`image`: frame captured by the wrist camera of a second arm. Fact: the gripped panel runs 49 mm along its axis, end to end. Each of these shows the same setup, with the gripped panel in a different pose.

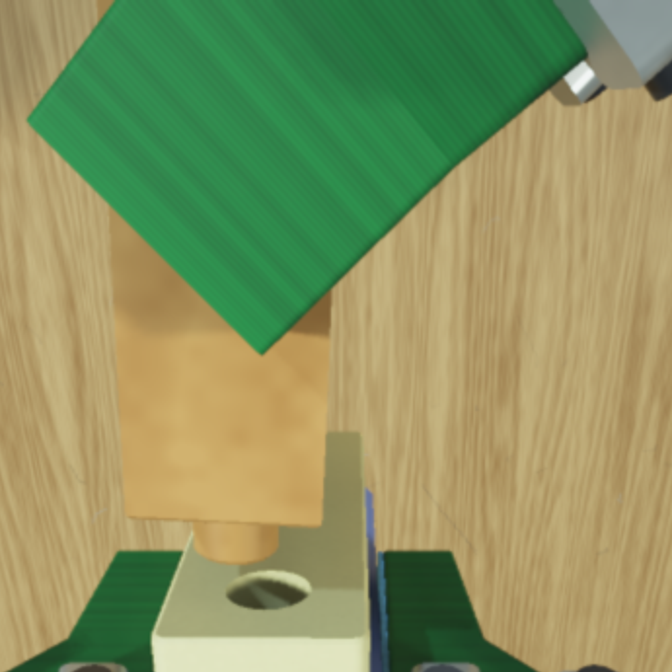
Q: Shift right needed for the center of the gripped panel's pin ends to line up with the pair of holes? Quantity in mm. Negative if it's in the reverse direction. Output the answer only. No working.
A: +3
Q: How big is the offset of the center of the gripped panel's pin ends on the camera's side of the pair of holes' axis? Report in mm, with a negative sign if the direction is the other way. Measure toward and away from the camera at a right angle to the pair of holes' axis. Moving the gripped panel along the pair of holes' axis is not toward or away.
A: -1
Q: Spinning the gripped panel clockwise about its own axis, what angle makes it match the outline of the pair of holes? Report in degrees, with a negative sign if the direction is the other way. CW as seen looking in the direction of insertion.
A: +1
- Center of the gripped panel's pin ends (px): (253, 479)
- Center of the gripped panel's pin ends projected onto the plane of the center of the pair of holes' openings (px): (254, 506)

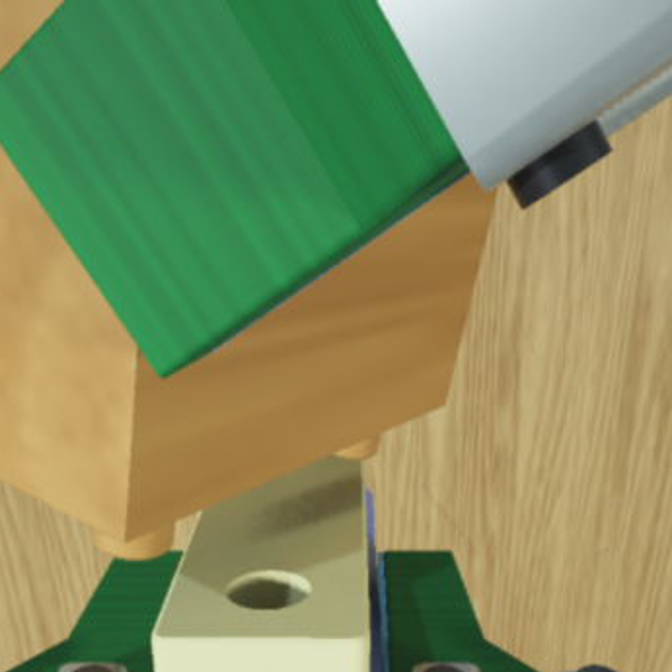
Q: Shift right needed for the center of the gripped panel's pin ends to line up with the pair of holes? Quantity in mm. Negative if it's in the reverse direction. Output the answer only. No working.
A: +3
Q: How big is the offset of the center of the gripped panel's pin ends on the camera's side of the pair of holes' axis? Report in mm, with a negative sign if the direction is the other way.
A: -2
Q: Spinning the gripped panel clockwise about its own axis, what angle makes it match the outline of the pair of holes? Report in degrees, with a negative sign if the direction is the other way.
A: -32
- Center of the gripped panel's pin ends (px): (256, 489)
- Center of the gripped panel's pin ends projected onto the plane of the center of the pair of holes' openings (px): (256, 503)
